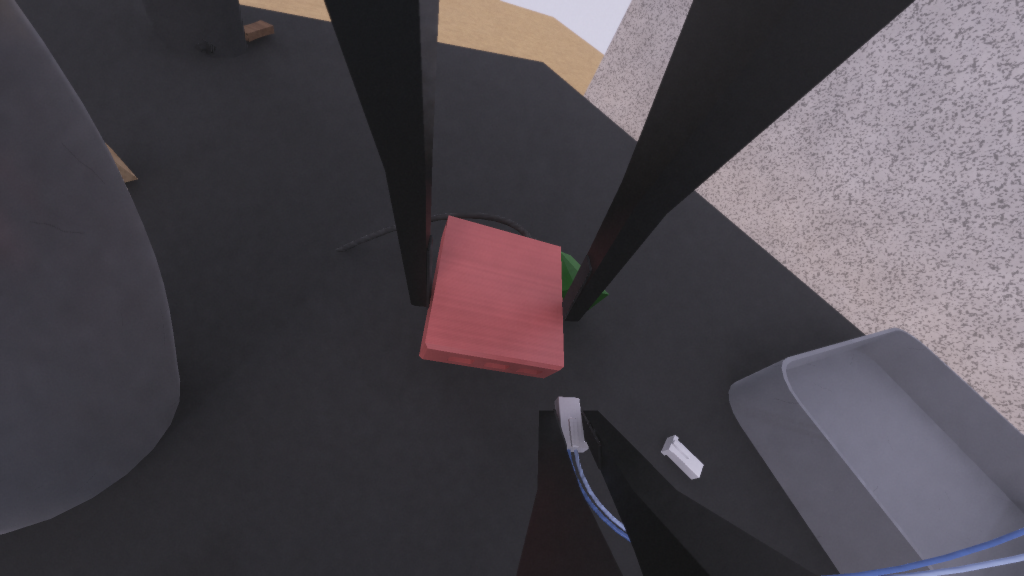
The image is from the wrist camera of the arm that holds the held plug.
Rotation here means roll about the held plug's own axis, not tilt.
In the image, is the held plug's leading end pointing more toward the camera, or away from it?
away
